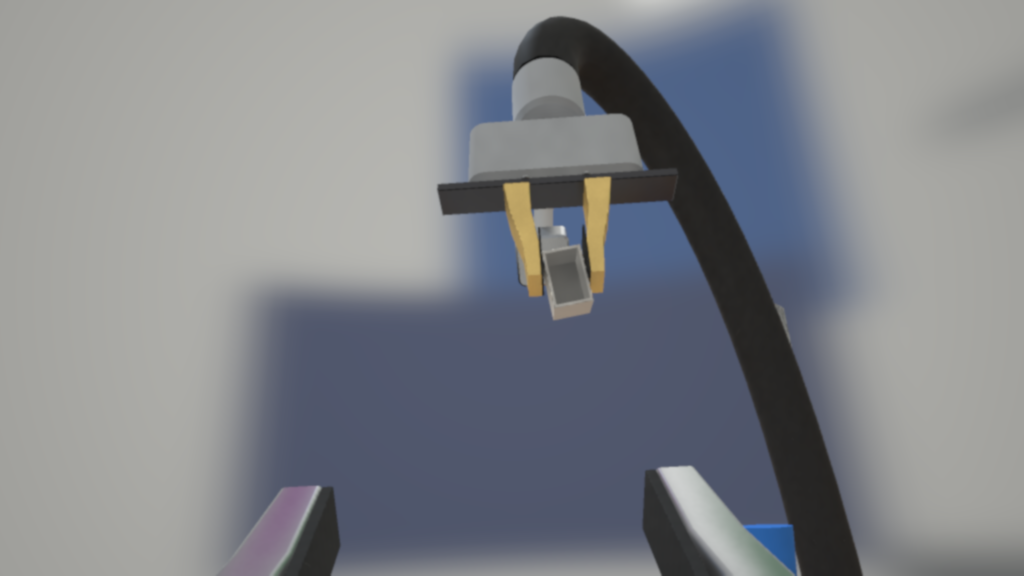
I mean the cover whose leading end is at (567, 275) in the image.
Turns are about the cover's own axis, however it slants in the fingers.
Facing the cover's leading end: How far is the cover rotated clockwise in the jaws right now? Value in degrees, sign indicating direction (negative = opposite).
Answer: -8.5

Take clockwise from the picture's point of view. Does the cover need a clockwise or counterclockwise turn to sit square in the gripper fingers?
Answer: clockwise
